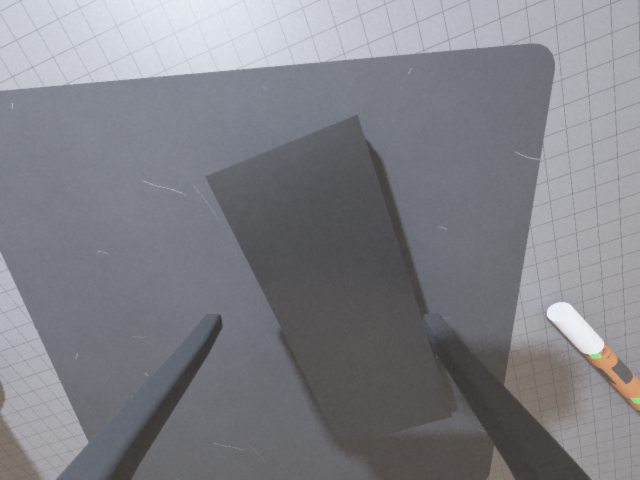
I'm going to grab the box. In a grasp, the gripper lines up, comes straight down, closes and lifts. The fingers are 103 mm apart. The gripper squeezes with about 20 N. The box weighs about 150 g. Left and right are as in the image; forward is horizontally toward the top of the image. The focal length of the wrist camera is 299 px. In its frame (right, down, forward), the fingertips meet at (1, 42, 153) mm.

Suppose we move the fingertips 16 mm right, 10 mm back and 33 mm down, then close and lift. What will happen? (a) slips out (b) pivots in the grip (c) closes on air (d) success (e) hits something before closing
d
